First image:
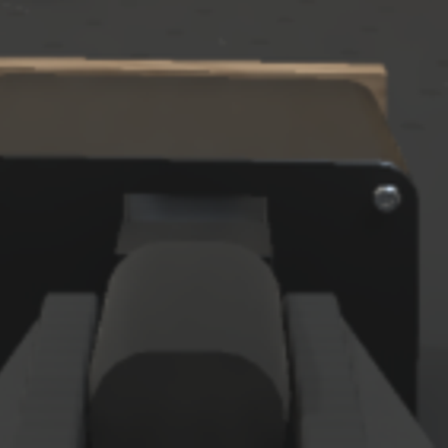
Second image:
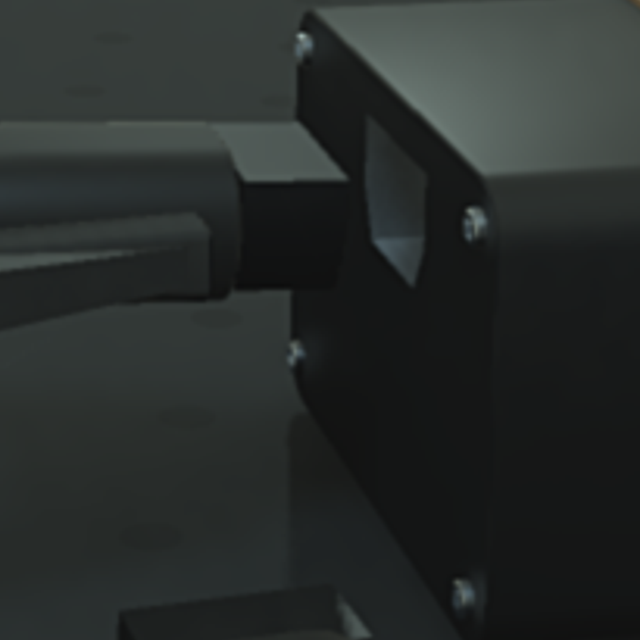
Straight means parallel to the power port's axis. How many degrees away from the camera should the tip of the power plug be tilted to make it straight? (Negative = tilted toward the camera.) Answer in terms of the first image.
-2°
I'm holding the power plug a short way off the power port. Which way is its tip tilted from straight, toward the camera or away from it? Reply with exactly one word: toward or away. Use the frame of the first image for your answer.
away
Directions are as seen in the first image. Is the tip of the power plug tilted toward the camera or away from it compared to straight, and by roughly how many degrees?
Away from the camera, 2°
